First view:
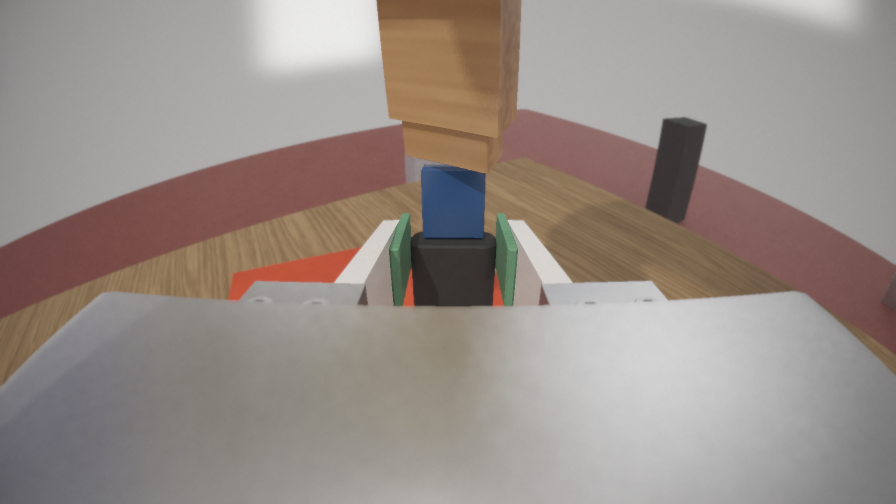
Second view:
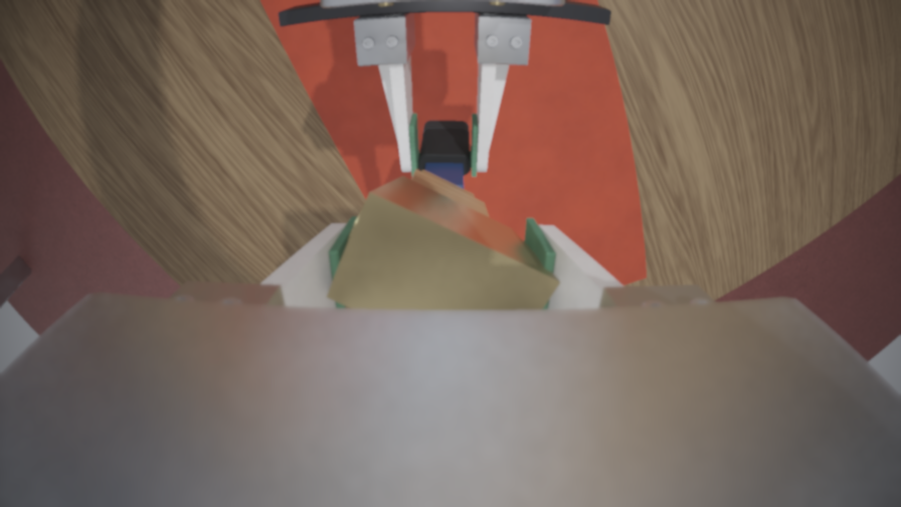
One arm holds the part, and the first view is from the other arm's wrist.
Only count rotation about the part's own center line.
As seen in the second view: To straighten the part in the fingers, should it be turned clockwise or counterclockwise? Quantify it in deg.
Counterclockwise, 26°

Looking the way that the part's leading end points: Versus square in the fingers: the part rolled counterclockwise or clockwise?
Clockwise
